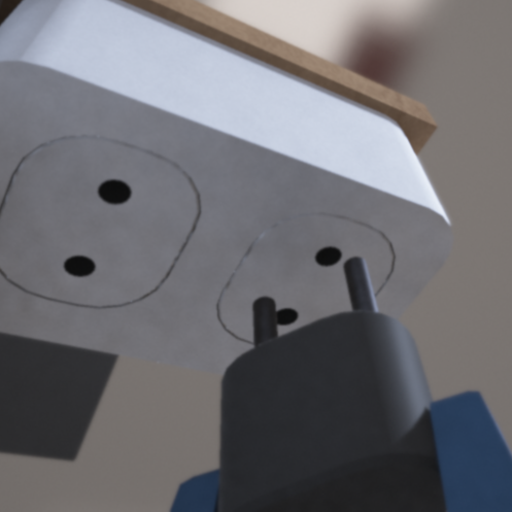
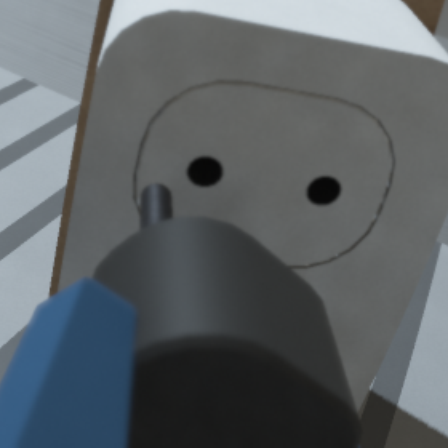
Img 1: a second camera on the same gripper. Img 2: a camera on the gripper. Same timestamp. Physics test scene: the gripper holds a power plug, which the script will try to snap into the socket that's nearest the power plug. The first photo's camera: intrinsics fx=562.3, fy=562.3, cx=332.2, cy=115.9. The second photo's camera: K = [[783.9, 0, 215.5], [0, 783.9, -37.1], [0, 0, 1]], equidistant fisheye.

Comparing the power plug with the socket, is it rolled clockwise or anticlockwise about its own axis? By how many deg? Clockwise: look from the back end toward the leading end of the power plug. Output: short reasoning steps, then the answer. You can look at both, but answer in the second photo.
Across its leading end, its midline runs from [191, 241] to [212, 224]
Matched to the socket, that would run from [198, 244] to [204, 221]
So it's rolled about 35° clockwise
Answer: 35° clockwise
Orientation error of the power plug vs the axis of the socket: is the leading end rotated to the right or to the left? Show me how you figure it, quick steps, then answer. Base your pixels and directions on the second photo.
Leading end at [201, 233]
30 mm back along its center line: [218, 378]
If it were straight, that would be at [208, 377]
The difference has a component of 9.5 px to the right
At about 8.76 px/mm, that's 9.5 / 8.76 = 1.1 mm
Its back end leans asin(1.1 / 30) = 2° that way, so its leading end points to the left
Answer: Left
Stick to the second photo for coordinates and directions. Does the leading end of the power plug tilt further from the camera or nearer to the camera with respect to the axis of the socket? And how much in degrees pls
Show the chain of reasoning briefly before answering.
Leading end at [201, 233]
30 mm back along its center line: [218, 378]
If it were straight, that would be at [208, 377]
The difference has a component of 2.2 px further from the camera
At about 5.88 px/mm, that's 2.2 / 5.88 = 0.4 mm
Its back end leans asin(0.4 / 30) = 1° that way, so its leading end points nearer to the camera
Answer: 1° nearer
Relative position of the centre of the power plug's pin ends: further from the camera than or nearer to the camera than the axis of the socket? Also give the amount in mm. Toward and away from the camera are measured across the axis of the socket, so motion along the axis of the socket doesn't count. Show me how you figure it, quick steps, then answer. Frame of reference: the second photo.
The second photo: leading end at [201, 233], socket at [265, 182]
The first photo: leading end at [308, 282], socket at [306, 287]
Let g be the gap along the axis, d the offset away from the second photo's camera, and s the offset to the right in the second photo
s ≈ -10.4 mm
In the second photo it looks 5.7 mm out along the axis: 0.53 g + 0.85 d + 0.07 s = 5.7
In the first photo it looks -0.8 mm out along the axis: 0.75 g - 0.18 d + 0.64 s = -0.8
Solving: g = 8.4 mm, d = 2.3 mm
Answer: 2.3 mm further
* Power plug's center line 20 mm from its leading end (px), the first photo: [322, 381]
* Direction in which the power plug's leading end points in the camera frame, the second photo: [-0.08, -0.27, 0.96]
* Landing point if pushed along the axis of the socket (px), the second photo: [200, 202]
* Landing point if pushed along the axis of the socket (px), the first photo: [303, 250]
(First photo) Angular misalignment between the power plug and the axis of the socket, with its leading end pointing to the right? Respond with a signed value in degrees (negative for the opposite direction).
1
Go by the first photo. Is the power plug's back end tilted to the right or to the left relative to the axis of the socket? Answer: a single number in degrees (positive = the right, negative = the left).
-1
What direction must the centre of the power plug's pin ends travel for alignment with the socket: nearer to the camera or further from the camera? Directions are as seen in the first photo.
Further
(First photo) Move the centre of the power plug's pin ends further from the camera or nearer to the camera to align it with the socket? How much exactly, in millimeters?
10.6 mm further
